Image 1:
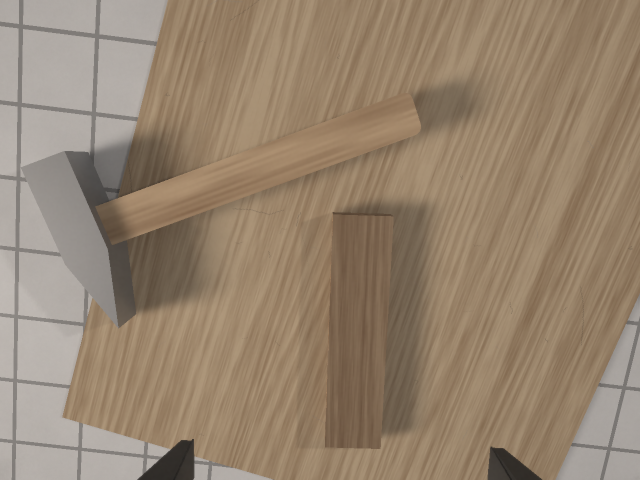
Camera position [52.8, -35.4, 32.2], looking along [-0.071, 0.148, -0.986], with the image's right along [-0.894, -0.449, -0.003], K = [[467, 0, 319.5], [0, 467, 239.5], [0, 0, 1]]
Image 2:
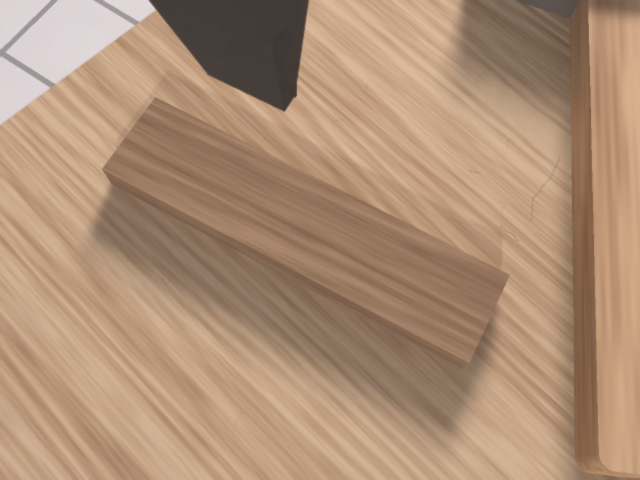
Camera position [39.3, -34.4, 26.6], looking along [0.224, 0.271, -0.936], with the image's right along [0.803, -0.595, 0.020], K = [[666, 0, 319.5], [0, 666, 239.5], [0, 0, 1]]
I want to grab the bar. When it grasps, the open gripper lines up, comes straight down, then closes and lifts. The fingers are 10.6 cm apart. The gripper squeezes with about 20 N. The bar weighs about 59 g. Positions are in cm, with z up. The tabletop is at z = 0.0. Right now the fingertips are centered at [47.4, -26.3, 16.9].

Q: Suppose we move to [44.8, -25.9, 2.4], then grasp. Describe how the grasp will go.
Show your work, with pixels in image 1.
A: Open fingertips: [284, 343] and [442, 347]
Their height above the table: 2.4 cm
Way in: clear.
Between the pads: nothing. They close 1.0 cm short of it.
Answer: The fingers miss it, and close on air.
